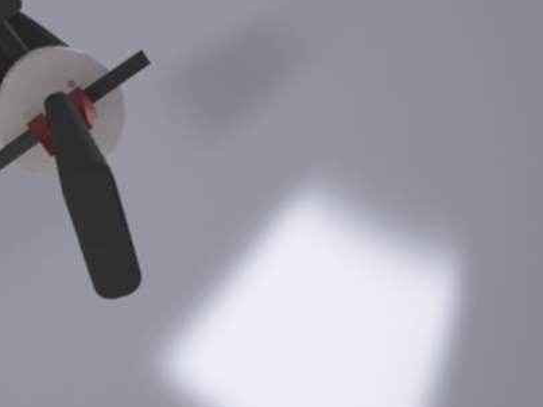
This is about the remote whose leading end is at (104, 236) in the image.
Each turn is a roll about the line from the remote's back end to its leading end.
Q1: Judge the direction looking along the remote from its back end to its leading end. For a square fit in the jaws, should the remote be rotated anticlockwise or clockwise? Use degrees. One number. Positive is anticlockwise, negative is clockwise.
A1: -18

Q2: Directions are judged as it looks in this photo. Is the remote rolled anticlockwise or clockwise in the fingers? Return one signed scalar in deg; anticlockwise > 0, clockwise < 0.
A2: -18
